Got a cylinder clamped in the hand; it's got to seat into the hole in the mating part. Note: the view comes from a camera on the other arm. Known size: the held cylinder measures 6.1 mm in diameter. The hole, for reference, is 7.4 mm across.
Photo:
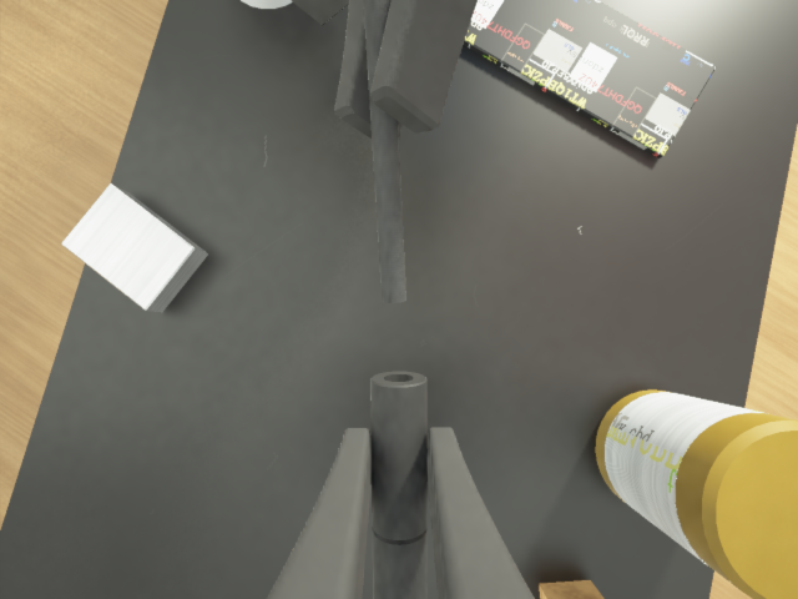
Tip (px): (394, 300)
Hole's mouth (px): (398, 377)
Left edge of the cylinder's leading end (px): (381, 301)
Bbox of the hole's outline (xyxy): [383, 374, 413, 382]
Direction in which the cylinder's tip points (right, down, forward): [0.05, 0.98, 0.21]
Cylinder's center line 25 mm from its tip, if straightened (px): (393, 195)
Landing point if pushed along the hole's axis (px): (394, 376)
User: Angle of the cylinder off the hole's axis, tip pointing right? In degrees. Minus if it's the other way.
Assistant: +3
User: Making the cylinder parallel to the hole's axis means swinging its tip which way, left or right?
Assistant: Left
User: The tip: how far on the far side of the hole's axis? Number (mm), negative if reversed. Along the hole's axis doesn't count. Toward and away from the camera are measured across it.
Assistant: +1
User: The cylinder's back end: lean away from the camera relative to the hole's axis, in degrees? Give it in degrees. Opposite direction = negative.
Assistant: -7
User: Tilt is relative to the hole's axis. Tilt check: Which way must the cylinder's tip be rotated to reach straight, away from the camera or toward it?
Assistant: The tip must be rotated 7° toward the camera.
